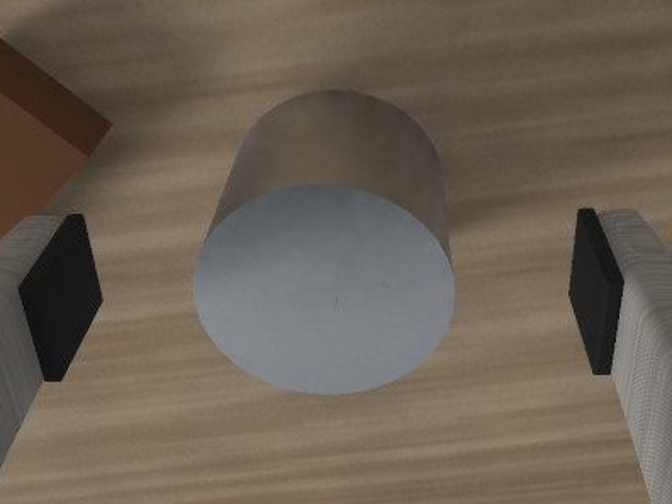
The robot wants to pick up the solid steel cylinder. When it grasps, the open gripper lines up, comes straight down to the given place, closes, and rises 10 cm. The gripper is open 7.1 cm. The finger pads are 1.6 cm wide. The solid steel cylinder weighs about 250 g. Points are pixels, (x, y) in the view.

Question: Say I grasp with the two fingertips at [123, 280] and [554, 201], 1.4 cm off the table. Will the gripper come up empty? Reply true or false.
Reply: false
